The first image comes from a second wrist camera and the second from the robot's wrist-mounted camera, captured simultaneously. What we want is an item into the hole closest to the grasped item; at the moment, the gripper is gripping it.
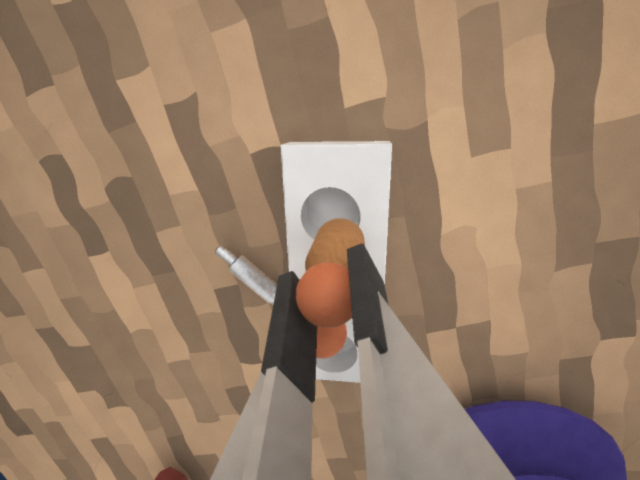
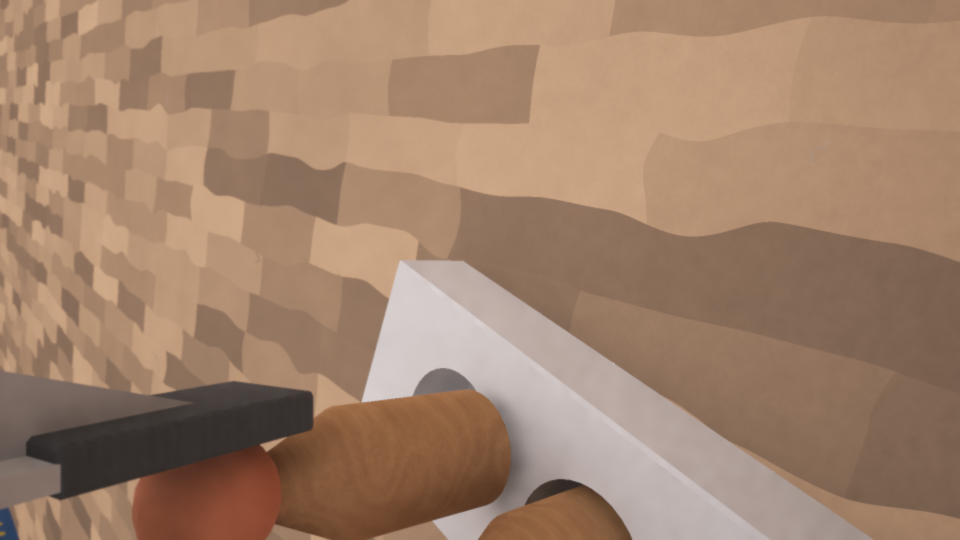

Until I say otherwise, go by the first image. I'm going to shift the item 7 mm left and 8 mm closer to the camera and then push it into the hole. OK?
Yes. It's already straight, so go ahead.

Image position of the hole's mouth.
(330, 217)

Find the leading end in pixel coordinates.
(340, 241)

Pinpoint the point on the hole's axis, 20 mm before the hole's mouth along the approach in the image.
(323, 233)

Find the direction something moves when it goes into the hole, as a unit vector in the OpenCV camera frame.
[0.12, -0.36, 0.93]

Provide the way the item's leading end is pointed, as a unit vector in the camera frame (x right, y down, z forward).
[0.11, -0.33, 0.94]

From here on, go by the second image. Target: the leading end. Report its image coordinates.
(473, 446)

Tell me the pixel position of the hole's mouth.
(447, 432)

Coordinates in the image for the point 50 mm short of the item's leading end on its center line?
(171, 507)

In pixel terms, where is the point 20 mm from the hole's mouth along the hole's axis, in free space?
(356, 452)

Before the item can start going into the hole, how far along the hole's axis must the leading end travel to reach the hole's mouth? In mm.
3 mm

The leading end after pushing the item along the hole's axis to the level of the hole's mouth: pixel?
(484, 443)

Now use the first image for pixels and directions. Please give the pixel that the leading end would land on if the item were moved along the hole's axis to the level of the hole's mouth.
(340, 239)

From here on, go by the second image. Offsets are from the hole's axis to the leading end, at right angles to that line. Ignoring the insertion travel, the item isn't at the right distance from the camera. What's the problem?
It's too close to the camera.

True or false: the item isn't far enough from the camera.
True
